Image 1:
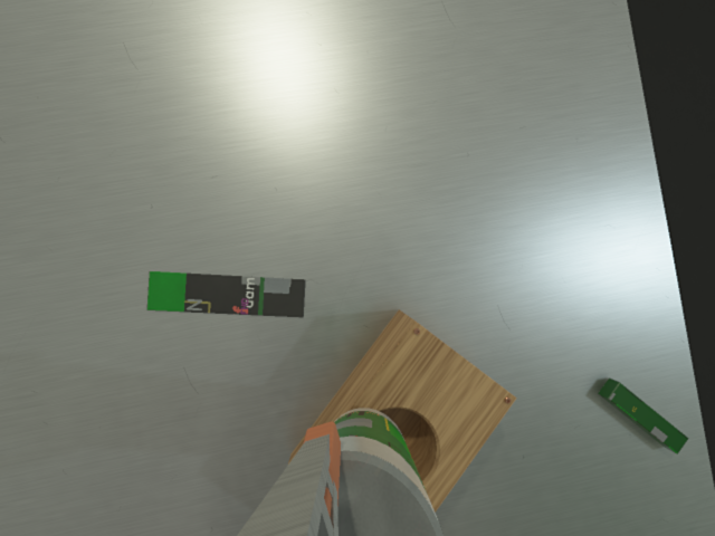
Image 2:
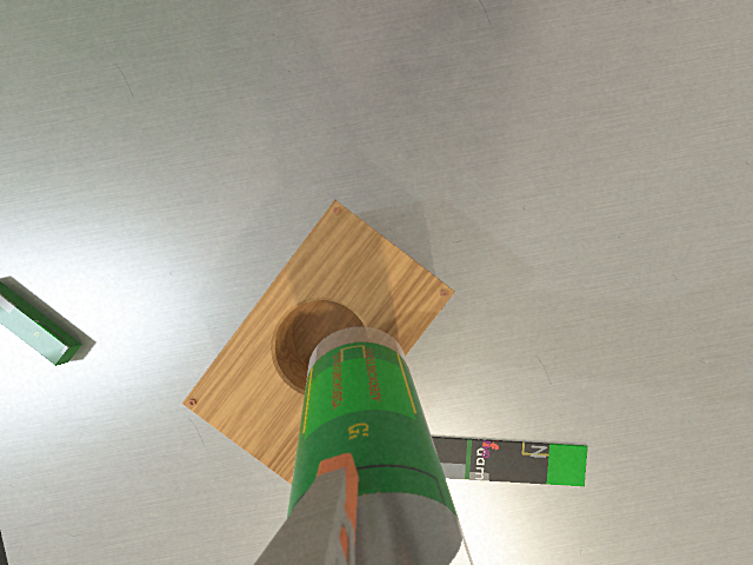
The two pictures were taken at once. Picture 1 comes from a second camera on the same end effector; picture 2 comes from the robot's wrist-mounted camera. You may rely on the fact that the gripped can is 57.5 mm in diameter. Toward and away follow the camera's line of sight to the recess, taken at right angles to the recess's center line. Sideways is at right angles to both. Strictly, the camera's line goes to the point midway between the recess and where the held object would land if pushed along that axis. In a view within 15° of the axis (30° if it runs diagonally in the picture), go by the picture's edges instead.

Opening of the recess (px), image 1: (396, 452)
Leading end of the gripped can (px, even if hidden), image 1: (364, 455)
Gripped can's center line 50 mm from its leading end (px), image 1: (360, 483)
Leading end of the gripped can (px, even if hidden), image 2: (357, 366)
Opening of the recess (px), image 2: (321, 348)
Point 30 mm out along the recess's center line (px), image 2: (311, 361)
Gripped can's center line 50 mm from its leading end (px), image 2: (364, 437)
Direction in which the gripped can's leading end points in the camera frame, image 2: [-0.12, -0.38, 0.92]
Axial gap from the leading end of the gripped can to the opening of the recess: 13.5 mm
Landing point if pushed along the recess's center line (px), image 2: (359, 359)
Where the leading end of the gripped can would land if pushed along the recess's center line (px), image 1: (362, 442)

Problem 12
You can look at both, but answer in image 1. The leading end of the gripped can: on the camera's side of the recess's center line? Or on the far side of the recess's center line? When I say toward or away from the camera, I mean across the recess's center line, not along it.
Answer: Camera's side

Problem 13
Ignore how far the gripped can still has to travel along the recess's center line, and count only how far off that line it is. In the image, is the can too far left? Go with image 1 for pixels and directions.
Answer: Yes

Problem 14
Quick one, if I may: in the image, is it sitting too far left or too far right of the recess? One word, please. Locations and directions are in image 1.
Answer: left

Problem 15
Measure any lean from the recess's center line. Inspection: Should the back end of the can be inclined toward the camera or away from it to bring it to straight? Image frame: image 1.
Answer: The back end should be inclined 21.5° away from the camera.

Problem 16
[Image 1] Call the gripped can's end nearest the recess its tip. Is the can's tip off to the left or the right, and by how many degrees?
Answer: The right, 2.4°
